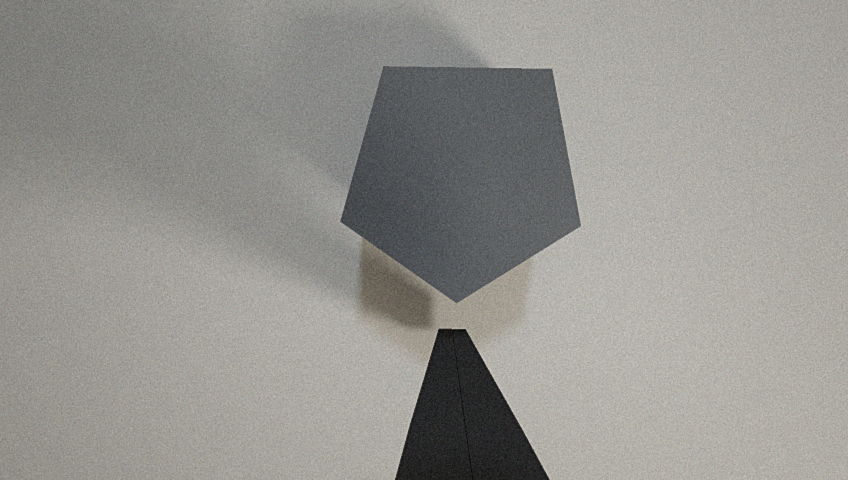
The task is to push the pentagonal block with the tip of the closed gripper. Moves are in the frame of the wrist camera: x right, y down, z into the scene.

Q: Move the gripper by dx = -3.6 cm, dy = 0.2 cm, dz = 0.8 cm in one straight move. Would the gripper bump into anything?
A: No
